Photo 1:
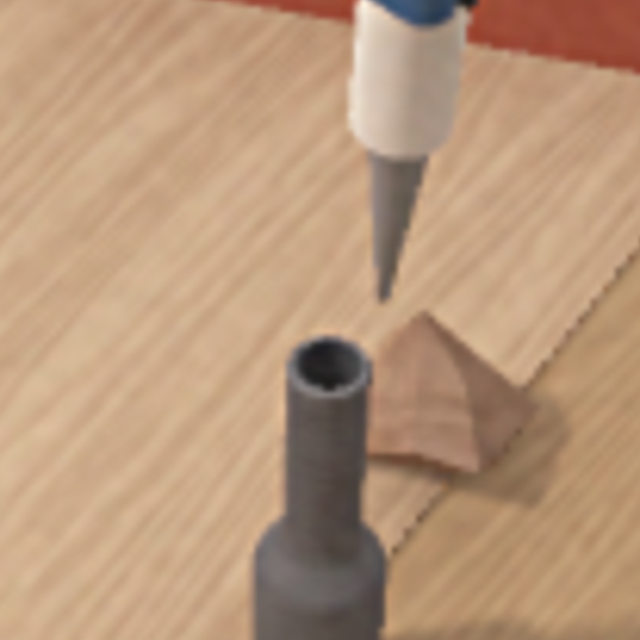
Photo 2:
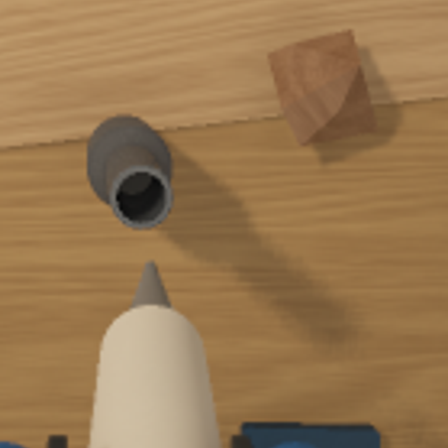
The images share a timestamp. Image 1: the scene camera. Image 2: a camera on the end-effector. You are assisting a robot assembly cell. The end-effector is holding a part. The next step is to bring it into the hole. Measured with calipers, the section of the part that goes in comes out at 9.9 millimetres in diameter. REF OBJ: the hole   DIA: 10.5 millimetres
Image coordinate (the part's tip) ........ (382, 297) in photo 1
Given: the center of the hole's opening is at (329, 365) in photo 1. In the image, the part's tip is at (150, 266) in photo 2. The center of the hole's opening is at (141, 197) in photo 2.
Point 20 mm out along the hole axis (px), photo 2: (148, 215)
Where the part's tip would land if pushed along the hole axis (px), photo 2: (143, 241)

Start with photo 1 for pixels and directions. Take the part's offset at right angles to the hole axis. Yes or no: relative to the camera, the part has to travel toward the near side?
No

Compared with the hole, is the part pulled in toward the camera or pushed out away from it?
Pulled in
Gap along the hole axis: 21 mm
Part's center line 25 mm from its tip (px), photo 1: (394, 185)
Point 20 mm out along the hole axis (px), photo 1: (333, 272)
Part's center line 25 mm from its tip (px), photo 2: (151, 318)
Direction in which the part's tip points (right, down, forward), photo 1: [-0.08, 0.46, 0.88]

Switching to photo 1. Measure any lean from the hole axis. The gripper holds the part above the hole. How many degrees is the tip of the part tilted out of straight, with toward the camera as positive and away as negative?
-6°

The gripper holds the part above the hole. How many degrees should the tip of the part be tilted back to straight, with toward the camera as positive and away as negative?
+6°
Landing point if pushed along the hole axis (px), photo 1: (376, 392)
